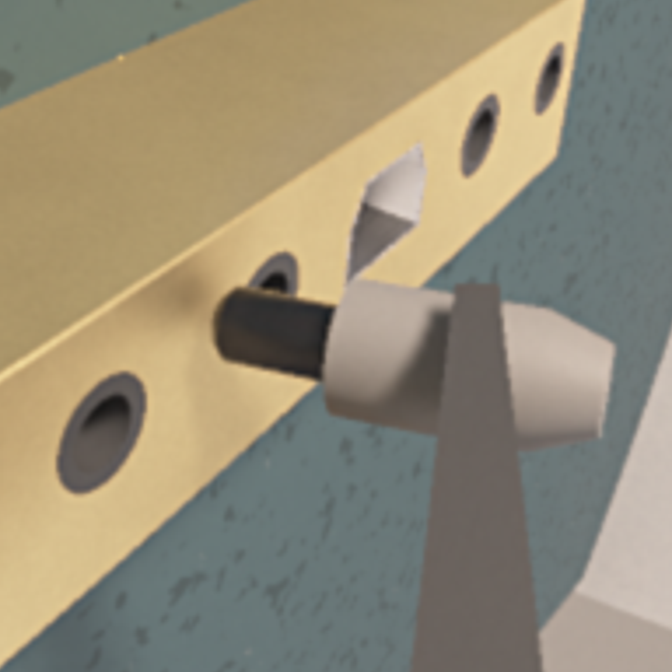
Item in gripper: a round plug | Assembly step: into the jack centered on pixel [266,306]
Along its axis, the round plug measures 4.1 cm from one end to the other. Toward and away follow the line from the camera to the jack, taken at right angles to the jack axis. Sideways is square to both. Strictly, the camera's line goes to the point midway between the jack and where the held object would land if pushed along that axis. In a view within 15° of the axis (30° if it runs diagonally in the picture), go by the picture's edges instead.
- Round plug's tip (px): (222, 321)
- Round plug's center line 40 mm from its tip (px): (596, 390)
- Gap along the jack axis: 2.1 mm
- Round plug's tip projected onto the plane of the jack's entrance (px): (206, 313)
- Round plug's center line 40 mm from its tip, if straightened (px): (567, 471)

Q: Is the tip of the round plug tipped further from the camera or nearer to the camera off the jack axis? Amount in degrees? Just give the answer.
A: Nearer, 7°

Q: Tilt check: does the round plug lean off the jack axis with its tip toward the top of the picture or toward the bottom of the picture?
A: Down

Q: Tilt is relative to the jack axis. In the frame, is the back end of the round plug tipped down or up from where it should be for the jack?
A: up

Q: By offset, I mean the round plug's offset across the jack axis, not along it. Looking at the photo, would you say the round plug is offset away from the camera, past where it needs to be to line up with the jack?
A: No

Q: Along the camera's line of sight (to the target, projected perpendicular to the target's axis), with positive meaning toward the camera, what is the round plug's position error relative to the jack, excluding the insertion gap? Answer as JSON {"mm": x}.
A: {"mm": 12.7}
